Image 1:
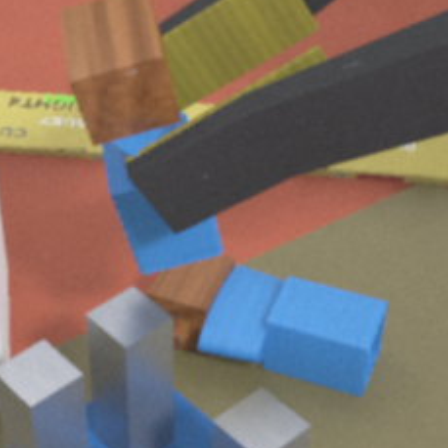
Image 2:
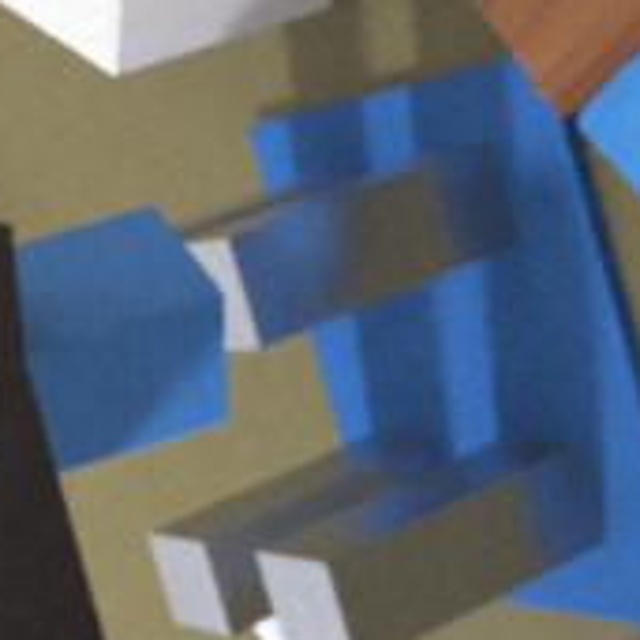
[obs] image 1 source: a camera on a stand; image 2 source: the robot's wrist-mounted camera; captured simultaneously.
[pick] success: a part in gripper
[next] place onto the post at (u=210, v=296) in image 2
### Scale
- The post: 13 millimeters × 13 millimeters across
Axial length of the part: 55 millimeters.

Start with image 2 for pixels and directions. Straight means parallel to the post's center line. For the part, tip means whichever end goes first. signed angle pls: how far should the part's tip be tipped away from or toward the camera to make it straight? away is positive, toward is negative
+14°
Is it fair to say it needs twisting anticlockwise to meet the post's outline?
Yes
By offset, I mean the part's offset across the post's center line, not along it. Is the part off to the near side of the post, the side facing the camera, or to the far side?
near
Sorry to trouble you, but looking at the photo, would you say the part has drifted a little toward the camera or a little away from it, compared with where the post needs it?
toward
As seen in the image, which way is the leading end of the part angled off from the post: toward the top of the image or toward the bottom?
bottom
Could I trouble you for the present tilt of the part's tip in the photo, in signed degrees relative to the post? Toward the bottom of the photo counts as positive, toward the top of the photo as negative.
+4°
